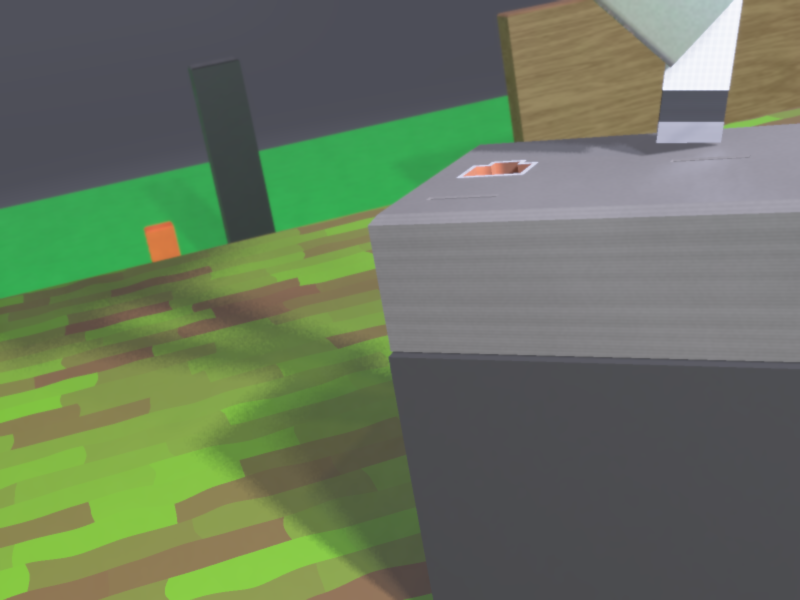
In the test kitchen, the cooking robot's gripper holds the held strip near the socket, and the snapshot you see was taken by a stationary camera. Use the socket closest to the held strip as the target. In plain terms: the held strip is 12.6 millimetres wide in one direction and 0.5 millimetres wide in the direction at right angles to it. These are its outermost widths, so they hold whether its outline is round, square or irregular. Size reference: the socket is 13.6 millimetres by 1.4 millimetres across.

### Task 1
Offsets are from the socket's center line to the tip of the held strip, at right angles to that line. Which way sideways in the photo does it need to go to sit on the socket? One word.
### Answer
right
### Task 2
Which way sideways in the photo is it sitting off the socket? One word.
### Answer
left
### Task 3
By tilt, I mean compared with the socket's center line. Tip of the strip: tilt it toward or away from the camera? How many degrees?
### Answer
Toward, 2°
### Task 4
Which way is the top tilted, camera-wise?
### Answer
Toward the camera.
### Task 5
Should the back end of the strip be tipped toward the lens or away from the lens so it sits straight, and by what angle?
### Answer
Away from the lens, 2°
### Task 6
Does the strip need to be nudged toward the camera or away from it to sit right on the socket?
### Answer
Toward it
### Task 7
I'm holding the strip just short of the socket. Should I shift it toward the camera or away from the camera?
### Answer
I should shift it toward the camera.
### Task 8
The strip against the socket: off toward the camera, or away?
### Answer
away
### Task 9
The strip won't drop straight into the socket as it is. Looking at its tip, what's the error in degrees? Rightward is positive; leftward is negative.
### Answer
-12°
